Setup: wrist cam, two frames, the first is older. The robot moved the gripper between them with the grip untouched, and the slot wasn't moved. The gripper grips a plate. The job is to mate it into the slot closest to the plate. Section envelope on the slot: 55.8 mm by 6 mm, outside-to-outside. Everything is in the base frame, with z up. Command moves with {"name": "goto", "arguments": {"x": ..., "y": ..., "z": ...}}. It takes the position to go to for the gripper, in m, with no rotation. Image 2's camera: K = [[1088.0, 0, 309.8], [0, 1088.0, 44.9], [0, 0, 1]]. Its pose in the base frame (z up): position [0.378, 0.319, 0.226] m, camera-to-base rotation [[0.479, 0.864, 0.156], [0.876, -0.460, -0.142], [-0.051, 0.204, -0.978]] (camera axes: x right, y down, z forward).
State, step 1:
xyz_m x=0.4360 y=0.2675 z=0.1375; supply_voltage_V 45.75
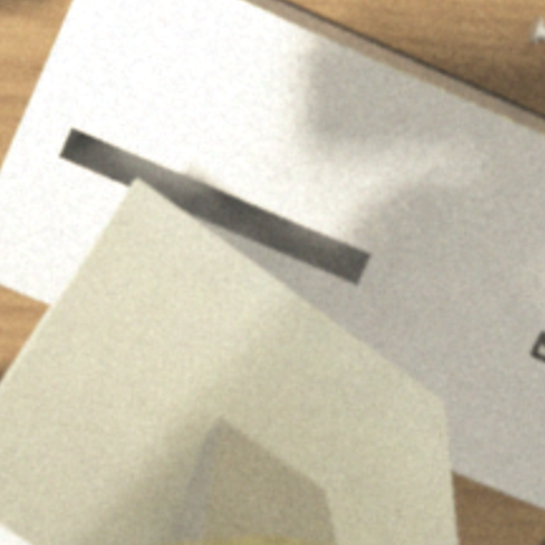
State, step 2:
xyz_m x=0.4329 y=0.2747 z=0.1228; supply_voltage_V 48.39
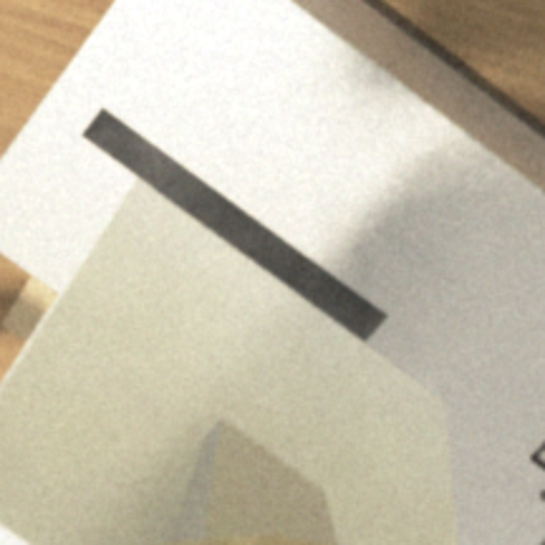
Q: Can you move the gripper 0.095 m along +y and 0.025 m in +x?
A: {"name": "goto", "arguments": {"x": 0.4579, "y": 0.3697, "z": 0.1228}}

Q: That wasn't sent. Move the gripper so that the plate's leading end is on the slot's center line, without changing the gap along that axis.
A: {"name": "goto", "arguments": {"x": 0.4237, "y": 0.2703, "z": 0.1228}}

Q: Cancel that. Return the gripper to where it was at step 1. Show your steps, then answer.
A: Now at x=0.4329 y=0.2747 z=0.1228
Move by x=0.0031 y=-0.0072 z=0.0147
x: 0.4329 + 0.0031 = 0.4360
y: 0.2747 - 0.0072 = 0.2675
z: 0.1228 + 0.0147 = 0.1375
=> {"name": "goto", "arguments": {"x": 0.4360, "y": 0.2675, "z": 0.1375}}
